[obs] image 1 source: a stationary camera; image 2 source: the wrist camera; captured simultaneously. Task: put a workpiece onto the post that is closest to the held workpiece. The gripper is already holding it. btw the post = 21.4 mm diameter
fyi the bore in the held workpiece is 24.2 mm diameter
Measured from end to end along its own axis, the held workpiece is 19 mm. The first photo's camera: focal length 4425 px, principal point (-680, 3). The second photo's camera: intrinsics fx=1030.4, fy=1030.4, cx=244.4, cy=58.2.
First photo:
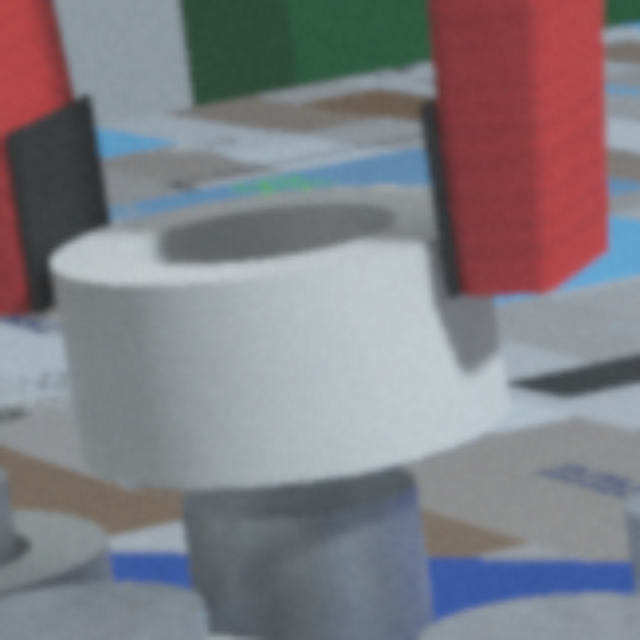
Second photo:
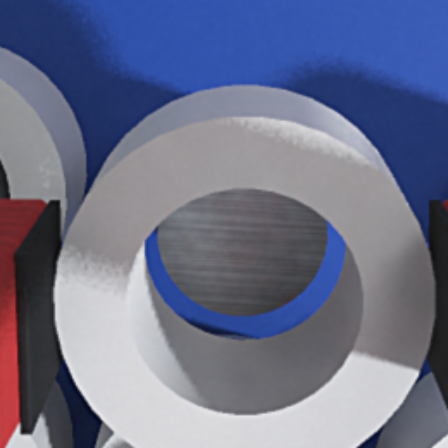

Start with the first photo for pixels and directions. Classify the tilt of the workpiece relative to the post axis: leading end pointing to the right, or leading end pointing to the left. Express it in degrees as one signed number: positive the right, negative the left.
+1
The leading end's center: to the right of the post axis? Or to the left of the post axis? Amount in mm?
0 mm
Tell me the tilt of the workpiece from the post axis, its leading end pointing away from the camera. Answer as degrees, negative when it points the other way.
+1
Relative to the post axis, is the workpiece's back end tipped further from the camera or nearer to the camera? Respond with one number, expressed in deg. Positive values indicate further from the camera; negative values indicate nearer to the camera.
-1
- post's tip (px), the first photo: (297, 490)
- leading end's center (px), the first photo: (293, 432)
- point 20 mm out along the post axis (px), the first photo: (269, 277)
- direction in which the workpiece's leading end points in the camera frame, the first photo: [0.17, 0.98, 0.11]
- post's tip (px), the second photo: (242, 234)
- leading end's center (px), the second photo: (244, 244)
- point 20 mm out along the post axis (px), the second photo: (243, 287)
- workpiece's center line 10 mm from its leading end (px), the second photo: (244, 273)
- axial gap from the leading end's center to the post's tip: 5 mm
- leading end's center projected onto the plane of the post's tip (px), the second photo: (244, 231)
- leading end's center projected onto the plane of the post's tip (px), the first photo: (301, 489)
